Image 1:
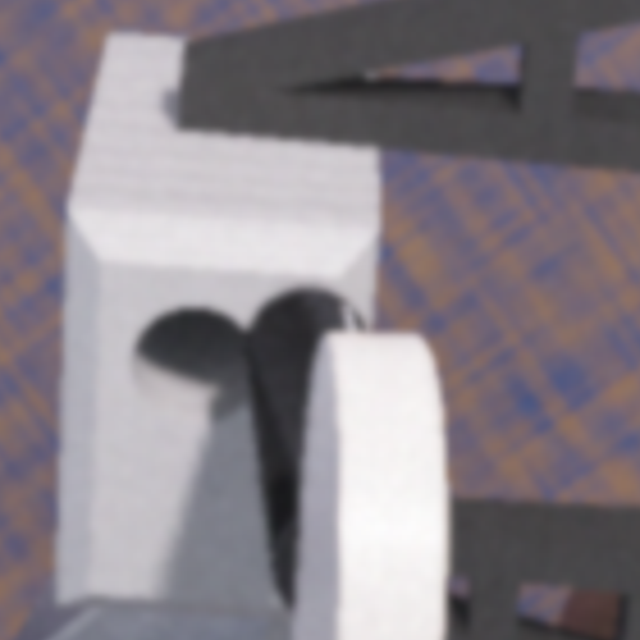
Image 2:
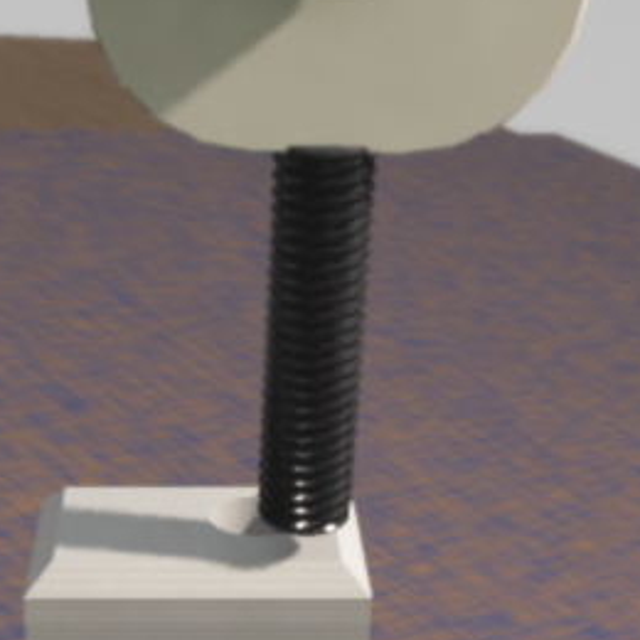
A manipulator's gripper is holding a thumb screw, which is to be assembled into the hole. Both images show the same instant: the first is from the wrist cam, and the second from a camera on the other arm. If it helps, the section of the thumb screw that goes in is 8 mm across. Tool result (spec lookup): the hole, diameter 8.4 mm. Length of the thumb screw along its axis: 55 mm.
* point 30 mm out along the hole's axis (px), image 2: [263, 171]
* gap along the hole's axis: 0.0032 m
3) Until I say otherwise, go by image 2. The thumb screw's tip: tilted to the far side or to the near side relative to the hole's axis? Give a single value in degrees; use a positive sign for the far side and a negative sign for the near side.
+5
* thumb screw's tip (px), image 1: [305, 340]
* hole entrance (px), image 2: [256, 515]
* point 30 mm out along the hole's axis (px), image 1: [169, 583]
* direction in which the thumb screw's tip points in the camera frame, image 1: [-0.09, -0.45, 0.89]
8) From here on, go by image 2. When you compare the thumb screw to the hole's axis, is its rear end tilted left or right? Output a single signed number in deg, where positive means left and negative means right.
-1
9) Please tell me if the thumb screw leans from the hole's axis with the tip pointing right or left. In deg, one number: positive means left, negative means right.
+1
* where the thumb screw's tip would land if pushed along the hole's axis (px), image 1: [306, 320]
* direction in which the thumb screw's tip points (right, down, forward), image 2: [-0.02, 0.83, 0.55]
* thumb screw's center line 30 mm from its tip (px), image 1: [340, 554]
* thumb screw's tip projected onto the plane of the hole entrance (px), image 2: [302, 549]
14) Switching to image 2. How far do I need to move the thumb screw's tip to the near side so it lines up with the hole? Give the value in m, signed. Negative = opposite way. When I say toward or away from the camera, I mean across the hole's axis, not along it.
-0.0067
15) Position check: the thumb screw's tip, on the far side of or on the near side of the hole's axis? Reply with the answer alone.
near side
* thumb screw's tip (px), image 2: [303, 514]
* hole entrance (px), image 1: [195, 365]
